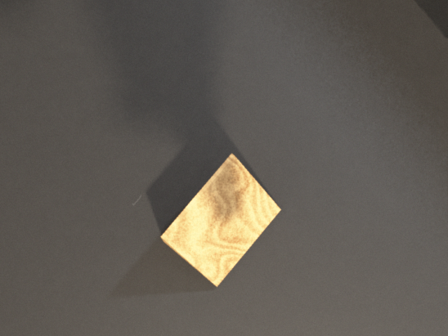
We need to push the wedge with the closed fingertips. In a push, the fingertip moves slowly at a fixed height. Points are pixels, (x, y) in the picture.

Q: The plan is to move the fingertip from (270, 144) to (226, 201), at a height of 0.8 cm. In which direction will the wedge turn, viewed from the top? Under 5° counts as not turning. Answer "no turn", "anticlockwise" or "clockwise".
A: no turn

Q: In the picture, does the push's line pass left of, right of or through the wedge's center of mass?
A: Through it

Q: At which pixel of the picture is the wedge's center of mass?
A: (215, 217)

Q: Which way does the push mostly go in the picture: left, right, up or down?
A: down
